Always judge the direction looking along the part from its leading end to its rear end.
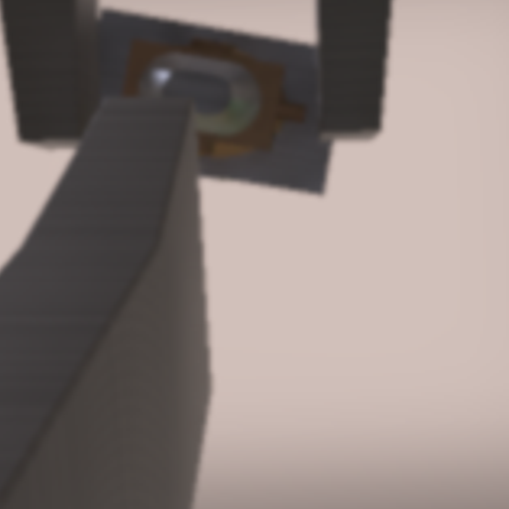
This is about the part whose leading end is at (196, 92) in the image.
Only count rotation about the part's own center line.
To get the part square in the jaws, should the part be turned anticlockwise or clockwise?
anticlockwise
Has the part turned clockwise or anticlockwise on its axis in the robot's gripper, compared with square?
clockwise
